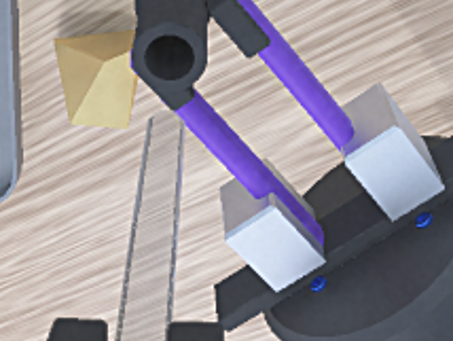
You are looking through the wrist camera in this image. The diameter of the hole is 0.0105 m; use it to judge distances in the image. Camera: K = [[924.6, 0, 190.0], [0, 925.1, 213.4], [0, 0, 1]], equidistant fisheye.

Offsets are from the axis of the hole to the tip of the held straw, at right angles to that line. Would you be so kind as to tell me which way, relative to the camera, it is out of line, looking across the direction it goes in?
Away from the camera
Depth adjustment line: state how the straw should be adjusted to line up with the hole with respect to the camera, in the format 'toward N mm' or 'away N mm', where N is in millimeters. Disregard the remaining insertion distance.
toward 4.4 mm
